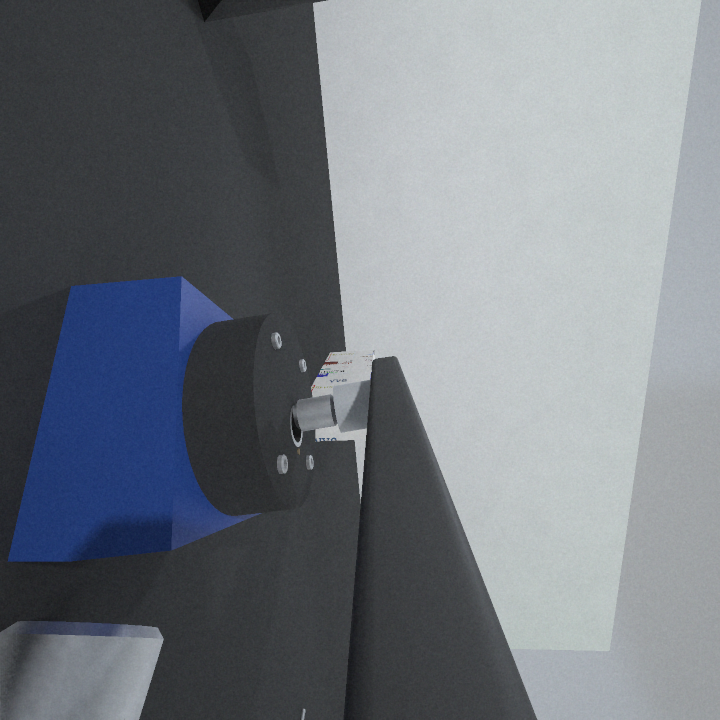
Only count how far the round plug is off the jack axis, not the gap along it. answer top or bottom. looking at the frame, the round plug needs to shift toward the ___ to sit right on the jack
bottom
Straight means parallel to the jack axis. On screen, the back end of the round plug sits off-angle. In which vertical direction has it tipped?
Up
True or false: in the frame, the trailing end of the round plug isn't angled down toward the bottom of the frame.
True
